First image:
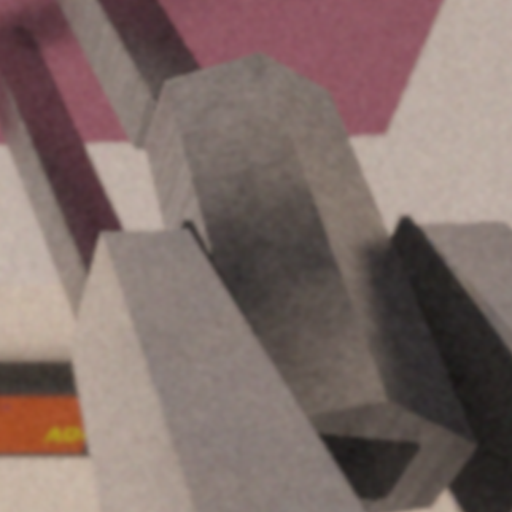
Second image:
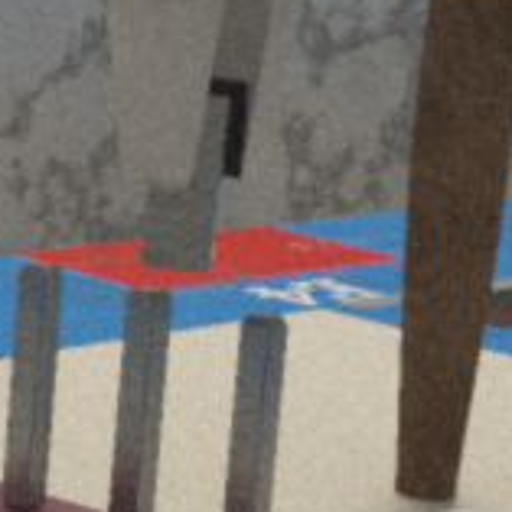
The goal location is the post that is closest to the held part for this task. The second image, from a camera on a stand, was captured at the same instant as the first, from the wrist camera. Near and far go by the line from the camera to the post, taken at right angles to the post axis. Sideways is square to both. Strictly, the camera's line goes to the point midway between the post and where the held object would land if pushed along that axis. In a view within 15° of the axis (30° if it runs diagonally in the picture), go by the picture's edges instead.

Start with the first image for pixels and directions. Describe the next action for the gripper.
Swing the held part's tail end 10° to the right, pivoting on its leading end. Move the held part 4.2 mm to the left and 4.0 mm away from the viewer. Then slide it straight on.
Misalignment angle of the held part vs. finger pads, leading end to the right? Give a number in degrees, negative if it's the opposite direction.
9
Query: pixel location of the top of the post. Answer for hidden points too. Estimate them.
(181, 132)
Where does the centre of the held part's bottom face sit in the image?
(233, 116)
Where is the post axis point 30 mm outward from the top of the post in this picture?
(344, 414)
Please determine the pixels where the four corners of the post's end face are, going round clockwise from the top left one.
(159, 110), (218, 108), (203, 154), (145, 155)
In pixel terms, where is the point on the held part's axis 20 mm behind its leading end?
(296, 313)
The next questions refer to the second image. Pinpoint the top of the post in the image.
(150, 289)
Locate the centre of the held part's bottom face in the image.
(175, 269)
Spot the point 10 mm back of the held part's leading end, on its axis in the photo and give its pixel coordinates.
(181, 215)
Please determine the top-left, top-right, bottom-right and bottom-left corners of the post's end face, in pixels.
(130, 288), (147, 285), (170, 290), (153, 293)
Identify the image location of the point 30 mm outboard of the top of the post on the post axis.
(164, 128)
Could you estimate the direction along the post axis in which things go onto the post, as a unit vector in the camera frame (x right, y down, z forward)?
[-0.06, 0.98, 0.18]
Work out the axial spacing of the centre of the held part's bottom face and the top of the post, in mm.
4.9 mm
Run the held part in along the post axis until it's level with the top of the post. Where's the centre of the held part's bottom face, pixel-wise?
(172, 295)
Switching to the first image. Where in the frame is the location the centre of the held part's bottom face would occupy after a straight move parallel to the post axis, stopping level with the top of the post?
(210, 80)
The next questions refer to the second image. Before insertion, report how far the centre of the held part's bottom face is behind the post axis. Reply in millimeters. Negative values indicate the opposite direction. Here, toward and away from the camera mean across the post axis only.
-4.1
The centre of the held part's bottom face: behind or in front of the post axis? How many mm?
In front, 4.1 mm
